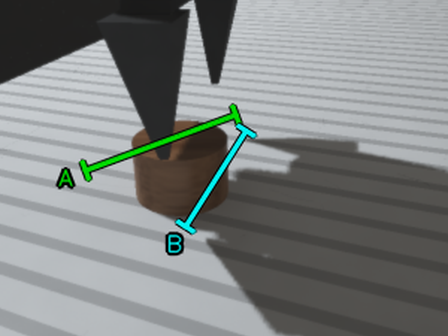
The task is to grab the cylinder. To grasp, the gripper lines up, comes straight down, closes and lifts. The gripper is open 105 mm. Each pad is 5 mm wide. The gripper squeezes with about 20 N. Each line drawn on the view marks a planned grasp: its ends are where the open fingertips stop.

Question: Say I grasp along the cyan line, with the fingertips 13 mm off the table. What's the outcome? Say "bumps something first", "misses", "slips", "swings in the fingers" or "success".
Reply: slips
